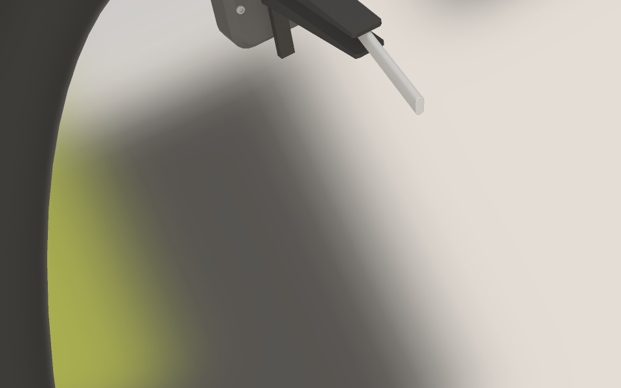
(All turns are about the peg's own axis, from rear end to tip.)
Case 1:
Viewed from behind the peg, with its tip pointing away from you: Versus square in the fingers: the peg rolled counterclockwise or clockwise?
Counterclockwise
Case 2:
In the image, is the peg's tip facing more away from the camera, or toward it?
Toward
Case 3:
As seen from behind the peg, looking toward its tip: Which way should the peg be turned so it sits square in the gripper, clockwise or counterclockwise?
Clockwise
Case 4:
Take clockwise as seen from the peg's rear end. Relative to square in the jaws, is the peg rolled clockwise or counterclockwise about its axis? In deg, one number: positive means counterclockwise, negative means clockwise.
6
